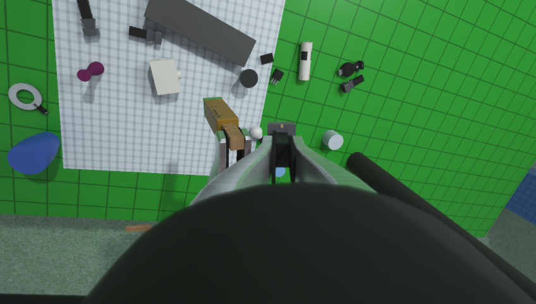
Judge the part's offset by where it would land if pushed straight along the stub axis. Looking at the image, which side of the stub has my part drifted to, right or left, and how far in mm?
Right, 28.6 mm

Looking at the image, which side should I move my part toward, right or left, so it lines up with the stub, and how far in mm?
Left, 28.6 mm

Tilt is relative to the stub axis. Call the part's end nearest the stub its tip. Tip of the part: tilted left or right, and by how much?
Right by 22°

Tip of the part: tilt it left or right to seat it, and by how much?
Left by 22°

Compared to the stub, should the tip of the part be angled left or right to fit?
Left.

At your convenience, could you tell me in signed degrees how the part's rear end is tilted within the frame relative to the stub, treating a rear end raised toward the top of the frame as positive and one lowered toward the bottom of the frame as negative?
+9°

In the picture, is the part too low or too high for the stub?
It's too high in the picture.

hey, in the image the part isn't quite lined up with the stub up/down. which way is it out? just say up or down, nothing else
up
